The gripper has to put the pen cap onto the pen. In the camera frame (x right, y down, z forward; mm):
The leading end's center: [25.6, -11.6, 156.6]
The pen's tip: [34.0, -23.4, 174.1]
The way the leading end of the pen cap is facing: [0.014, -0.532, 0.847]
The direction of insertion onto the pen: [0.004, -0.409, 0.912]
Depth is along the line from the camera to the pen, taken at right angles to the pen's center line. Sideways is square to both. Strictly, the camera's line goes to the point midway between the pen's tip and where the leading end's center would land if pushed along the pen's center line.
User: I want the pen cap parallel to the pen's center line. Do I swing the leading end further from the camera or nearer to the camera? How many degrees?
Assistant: 7 deg further

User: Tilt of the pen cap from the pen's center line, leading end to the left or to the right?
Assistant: Right

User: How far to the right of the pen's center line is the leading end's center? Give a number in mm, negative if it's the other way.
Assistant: -9
